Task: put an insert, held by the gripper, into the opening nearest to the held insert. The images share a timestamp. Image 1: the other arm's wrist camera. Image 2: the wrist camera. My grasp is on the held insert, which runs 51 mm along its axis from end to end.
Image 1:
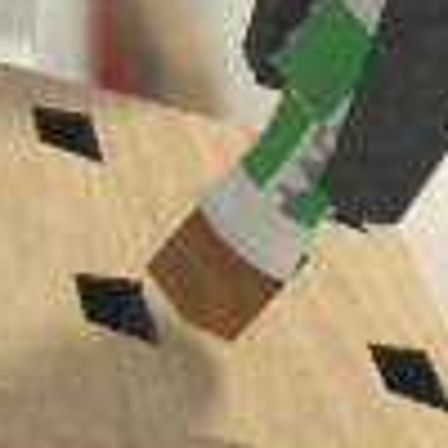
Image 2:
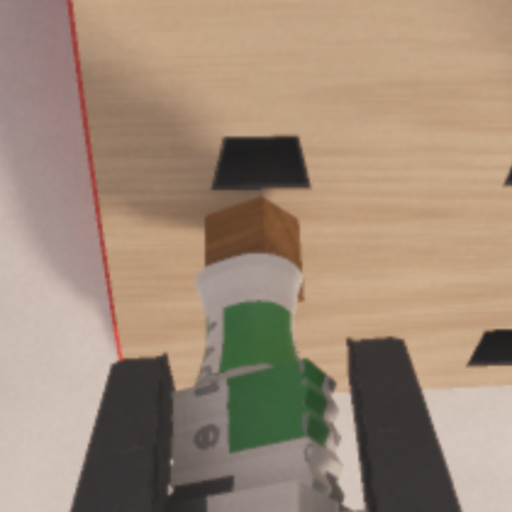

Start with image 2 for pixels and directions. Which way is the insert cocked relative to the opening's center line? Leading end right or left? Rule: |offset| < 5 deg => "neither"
neither
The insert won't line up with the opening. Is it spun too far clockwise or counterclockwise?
It's spun 29° too far counterclockwise.
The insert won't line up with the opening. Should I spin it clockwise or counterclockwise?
Spin it 29° clockwise.
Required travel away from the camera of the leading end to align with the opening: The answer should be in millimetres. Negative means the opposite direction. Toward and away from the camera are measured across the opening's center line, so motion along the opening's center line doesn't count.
-6
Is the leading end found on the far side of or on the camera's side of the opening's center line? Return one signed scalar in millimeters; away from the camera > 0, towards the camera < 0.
+6
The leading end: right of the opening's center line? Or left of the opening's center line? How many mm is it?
Left, 2 mm
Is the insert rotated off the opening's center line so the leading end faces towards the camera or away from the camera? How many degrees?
Towards, 19 deg
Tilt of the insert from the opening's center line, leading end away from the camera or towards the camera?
Towards
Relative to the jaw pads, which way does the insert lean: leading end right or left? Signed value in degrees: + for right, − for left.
+1
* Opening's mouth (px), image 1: (114, 304)
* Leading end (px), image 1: (183, 301)
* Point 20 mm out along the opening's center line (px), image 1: (182, 144)
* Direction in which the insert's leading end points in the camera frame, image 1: [-0.61, 0.65, 0.46]
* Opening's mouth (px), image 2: (261, 163)
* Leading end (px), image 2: (246, 218)
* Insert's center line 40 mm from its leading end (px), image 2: (254, 509)
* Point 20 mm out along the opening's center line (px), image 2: (265, 259)
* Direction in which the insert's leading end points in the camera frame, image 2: [-0.01, -0.85, 0.53]
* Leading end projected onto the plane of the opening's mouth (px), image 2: (246, 202)
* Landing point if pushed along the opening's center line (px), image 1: (172, 327)
